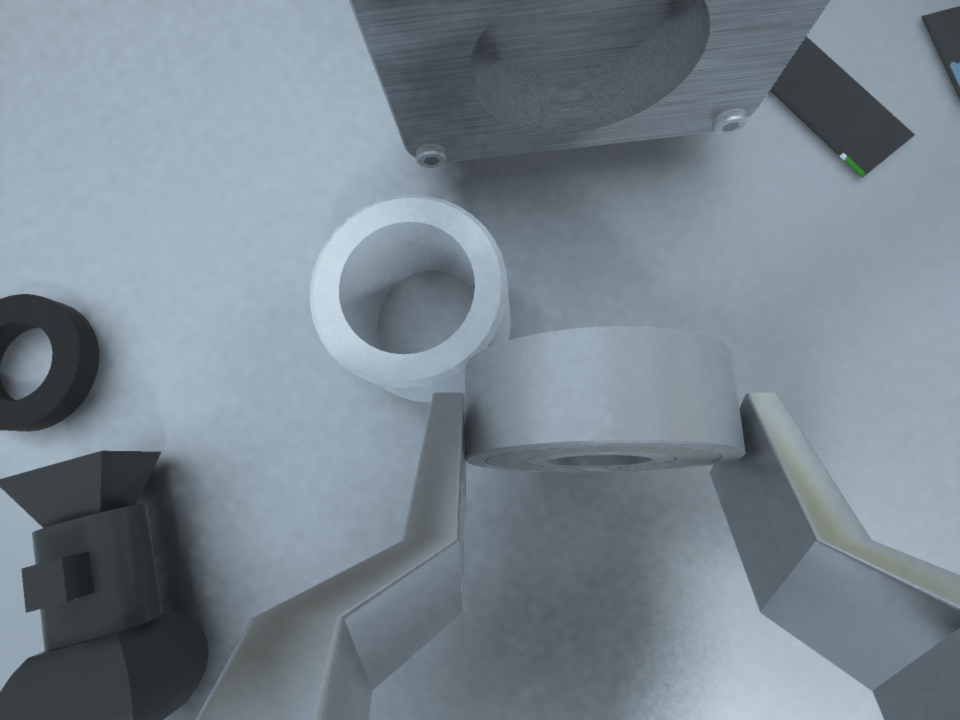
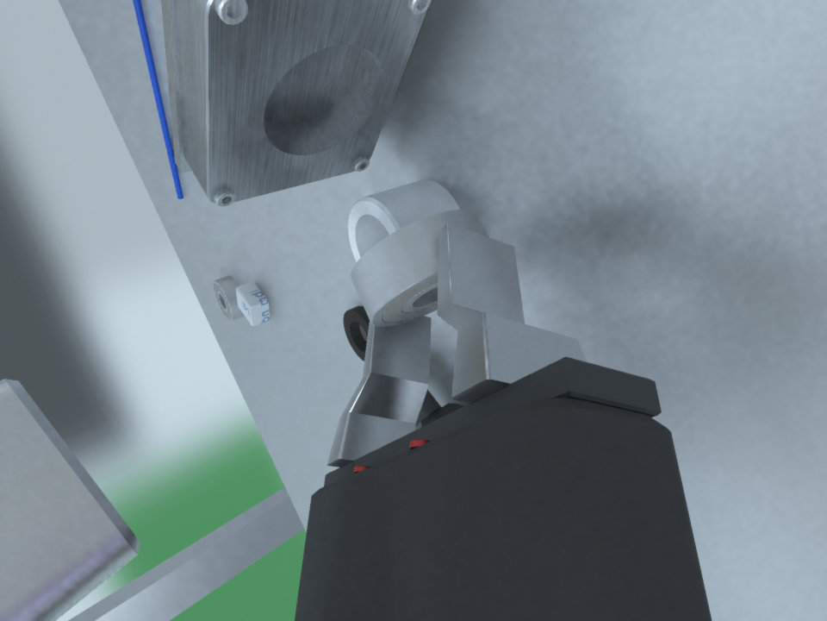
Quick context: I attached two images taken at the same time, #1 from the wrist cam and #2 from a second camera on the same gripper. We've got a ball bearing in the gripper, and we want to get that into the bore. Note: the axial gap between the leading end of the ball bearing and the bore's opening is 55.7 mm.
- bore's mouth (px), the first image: (585, 65)
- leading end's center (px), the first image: (593, 369)
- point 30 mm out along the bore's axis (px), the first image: (605, 219)
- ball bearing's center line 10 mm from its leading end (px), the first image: (596, 429)
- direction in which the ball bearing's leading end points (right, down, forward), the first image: [0.00, -0.96, 0.29]
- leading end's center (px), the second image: (415, 250)
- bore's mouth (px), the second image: (326, 105)
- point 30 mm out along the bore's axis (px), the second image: (375, 175)
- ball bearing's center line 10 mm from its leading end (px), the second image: (429, 279)
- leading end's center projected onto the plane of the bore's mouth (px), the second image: (323, 118)
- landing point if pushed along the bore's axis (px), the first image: (556, 69)

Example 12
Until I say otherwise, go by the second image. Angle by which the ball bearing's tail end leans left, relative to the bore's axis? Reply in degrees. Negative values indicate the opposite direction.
7.7

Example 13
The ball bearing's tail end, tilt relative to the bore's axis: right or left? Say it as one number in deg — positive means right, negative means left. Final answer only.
-7.7

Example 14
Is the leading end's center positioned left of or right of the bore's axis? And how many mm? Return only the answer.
left, 3.0 mm

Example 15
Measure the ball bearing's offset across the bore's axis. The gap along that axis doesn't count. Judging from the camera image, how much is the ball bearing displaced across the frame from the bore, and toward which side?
3.0 mm toward the left

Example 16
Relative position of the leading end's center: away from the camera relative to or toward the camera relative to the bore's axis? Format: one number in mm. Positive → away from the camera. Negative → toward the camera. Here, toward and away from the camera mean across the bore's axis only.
4.2

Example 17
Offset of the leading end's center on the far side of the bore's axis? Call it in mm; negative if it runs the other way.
4.2
